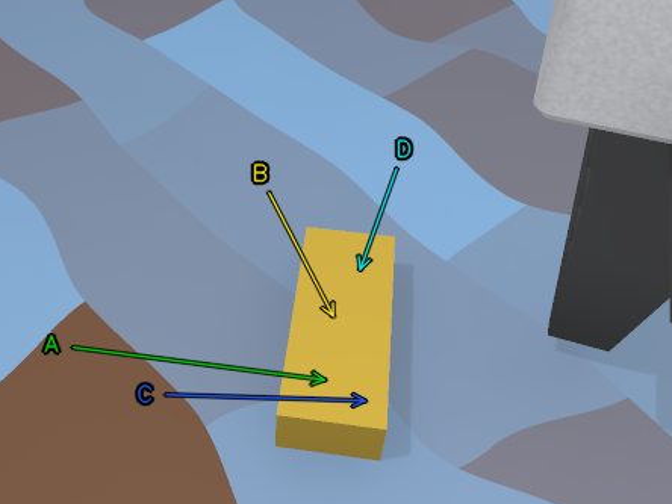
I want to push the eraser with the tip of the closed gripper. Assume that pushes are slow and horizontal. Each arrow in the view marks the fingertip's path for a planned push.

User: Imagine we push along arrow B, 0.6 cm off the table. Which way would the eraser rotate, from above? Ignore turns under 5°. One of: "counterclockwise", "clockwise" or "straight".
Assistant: clockwise
